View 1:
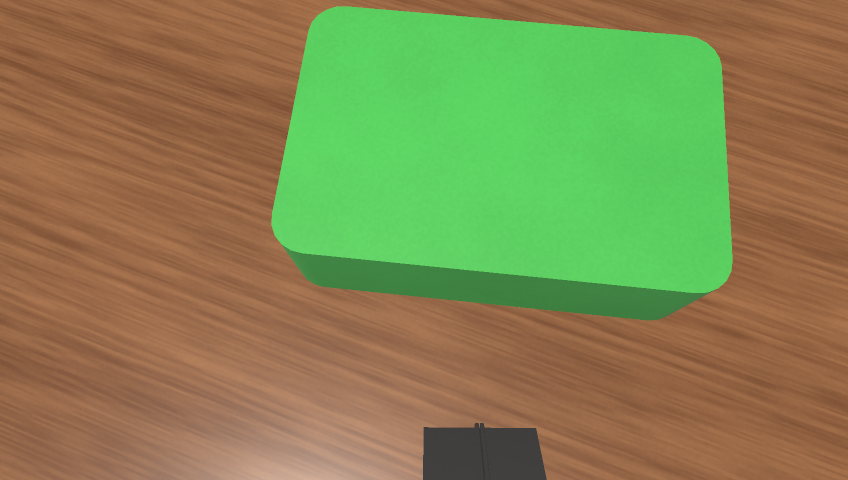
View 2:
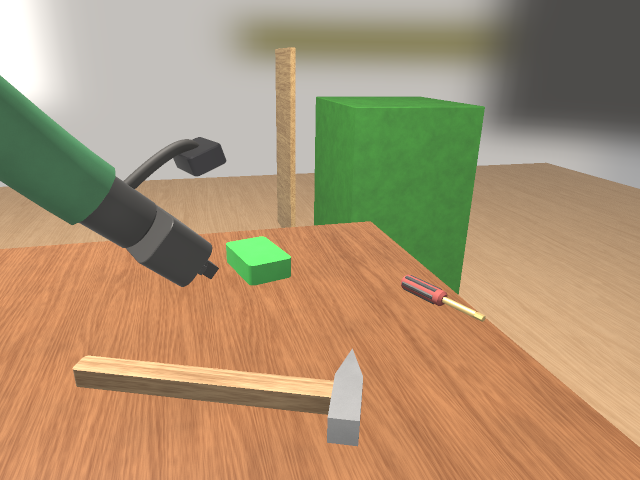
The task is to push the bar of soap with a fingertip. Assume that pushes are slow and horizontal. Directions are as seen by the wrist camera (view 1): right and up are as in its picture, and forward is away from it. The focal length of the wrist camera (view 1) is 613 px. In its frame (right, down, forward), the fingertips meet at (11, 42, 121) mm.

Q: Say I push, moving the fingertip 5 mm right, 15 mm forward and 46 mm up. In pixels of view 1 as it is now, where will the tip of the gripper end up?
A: (495, 224)

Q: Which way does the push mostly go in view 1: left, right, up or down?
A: up

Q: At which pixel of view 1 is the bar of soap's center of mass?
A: (498, 165)

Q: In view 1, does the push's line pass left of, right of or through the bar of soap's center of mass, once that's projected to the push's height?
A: Through it

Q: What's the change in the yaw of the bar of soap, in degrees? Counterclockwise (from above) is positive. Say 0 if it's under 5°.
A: 0
